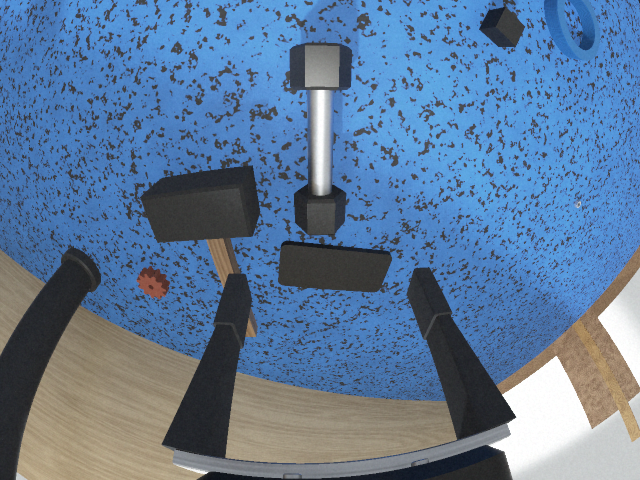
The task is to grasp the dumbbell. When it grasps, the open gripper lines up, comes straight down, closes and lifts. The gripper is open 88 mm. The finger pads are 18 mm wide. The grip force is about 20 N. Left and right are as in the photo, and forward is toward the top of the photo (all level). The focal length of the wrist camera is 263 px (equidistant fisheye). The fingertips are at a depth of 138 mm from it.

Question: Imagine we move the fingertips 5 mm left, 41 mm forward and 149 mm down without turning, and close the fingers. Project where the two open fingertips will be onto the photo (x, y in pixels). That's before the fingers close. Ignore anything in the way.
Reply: (268, 142) and (360, 141)

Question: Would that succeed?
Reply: Yes.
